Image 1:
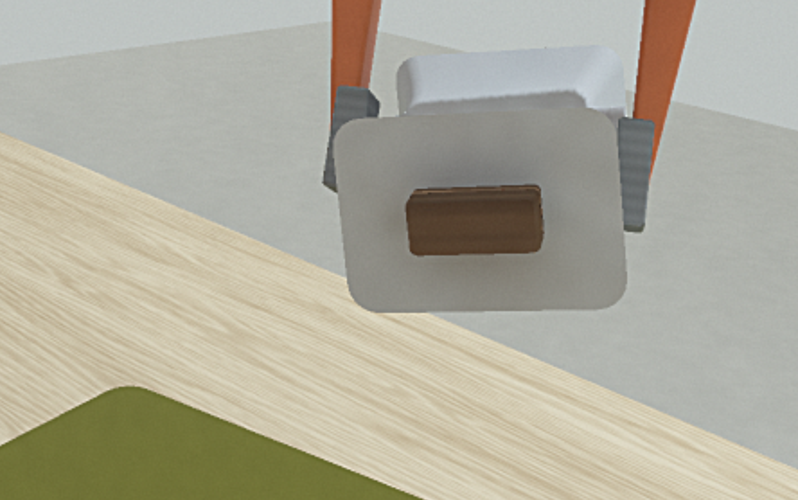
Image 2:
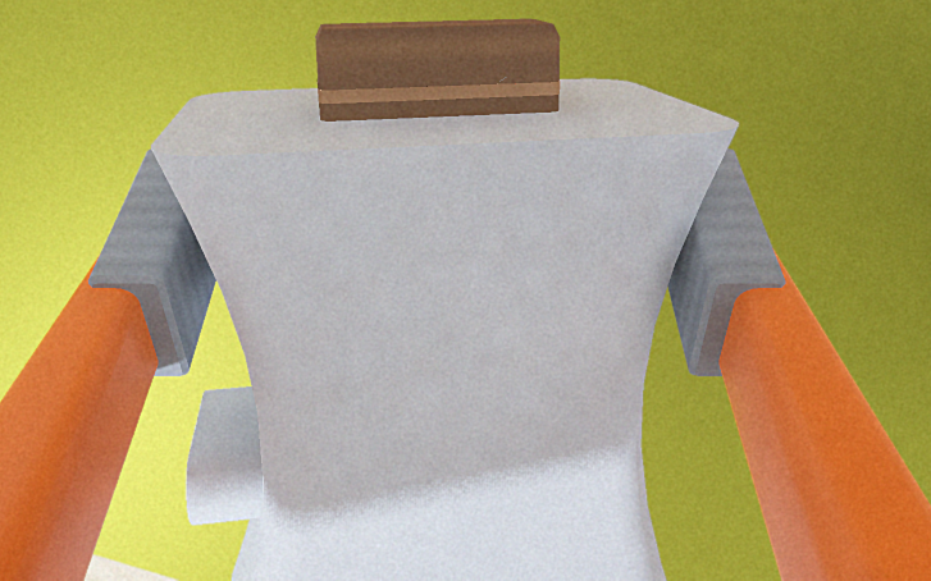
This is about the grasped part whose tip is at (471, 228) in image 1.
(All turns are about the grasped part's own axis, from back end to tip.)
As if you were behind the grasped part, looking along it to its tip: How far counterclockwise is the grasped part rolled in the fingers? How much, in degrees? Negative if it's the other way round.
-9.4
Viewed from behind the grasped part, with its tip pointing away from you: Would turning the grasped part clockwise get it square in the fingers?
No
